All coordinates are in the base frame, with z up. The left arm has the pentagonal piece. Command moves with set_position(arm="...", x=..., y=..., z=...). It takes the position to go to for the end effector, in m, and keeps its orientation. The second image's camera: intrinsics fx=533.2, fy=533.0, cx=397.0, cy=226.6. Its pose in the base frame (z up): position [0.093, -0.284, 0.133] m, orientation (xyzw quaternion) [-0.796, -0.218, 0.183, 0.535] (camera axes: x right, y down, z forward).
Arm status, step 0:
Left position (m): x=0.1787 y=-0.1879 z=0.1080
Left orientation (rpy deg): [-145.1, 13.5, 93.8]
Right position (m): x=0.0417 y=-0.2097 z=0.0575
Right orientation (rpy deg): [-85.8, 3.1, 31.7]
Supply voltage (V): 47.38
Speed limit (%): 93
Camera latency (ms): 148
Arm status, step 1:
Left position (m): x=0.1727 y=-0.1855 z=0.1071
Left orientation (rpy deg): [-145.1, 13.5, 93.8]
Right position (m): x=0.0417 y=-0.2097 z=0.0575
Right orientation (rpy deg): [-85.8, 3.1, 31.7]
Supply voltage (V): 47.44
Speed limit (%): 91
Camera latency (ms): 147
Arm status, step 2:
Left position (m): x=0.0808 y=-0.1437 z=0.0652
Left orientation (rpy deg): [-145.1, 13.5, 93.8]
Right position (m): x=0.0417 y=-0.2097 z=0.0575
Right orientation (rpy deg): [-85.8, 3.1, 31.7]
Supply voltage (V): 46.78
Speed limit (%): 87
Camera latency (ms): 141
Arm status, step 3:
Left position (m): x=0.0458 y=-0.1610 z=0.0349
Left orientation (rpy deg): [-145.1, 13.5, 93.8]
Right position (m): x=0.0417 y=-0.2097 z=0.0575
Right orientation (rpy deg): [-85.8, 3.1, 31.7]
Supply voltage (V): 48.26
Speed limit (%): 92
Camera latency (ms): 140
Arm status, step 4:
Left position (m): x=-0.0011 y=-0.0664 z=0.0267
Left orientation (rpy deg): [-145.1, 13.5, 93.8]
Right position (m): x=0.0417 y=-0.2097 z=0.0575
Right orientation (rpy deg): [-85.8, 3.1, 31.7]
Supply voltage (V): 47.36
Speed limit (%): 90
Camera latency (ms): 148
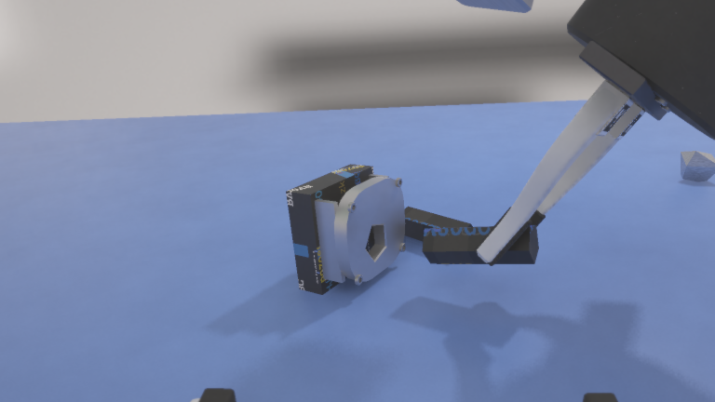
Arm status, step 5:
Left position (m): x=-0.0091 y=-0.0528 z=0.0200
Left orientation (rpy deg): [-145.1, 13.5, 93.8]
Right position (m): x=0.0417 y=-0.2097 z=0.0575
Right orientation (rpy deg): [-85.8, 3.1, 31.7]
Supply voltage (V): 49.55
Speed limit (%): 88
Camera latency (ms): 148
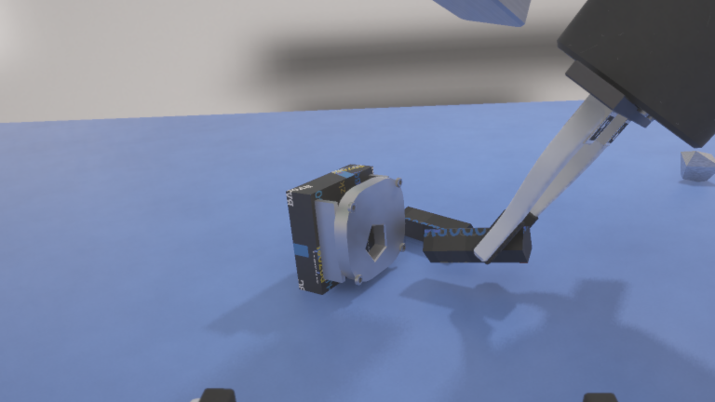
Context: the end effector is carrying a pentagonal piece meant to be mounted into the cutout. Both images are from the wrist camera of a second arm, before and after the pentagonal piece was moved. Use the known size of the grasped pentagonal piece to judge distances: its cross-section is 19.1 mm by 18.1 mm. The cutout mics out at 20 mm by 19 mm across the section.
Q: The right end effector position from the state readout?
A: x=0.0417 y=-0.2097 z=0.0575
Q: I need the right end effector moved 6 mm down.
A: set_position(arm="right", x=0.0417, y=-0.2097, z=0.0515)
